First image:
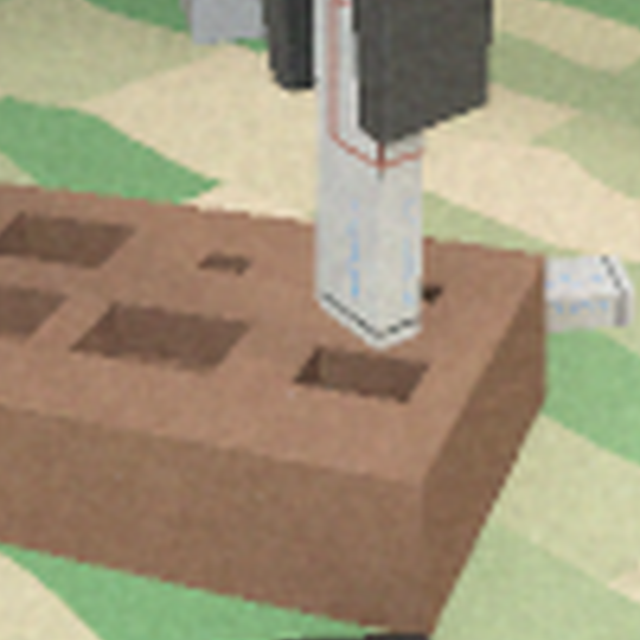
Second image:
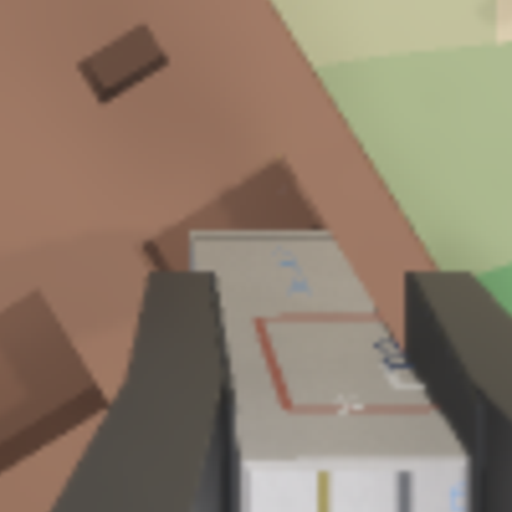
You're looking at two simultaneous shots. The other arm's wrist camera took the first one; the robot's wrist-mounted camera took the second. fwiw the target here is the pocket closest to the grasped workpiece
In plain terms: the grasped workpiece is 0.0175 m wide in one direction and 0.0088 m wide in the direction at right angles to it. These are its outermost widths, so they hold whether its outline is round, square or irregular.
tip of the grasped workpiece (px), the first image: [368, 322]
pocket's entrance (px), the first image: [360, 370]
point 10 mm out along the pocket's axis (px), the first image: [357, 322]
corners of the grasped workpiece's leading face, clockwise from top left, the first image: [323, 309], [358, 295], [414, 335], [379, 350]
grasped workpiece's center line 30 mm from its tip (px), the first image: [368, 168]
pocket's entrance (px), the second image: [236, 246]
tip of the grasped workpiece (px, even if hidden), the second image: [258, 265]
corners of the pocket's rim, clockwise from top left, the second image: [141, 247], [279, 161], [331, 244], [193, 331]
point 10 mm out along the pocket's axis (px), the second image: [239, 269]
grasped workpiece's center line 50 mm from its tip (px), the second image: [317, 418]
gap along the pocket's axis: 11 mm
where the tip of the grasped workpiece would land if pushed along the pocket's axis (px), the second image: [253, 240]
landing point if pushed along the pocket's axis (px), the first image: [371, 373]
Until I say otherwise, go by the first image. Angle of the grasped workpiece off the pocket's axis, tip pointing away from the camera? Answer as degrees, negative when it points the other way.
1
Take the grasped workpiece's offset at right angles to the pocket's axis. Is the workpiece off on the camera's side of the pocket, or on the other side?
the camera's side
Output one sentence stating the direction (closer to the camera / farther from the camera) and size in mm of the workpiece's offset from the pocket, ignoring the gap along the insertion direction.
The workpiece is 1 mm closer to the camera.
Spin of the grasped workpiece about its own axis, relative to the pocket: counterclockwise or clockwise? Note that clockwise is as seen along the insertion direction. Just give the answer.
clockwise
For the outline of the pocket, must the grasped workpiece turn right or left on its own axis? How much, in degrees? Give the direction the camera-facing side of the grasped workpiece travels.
right, 32 deg
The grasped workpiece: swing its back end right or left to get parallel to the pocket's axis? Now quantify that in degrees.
left, 3 deg
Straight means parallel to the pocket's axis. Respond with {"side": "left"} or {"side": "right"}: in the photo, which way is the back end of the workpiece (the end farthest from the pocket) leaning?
{"side": "right"}
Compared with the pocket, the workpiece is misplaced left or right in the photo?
Right
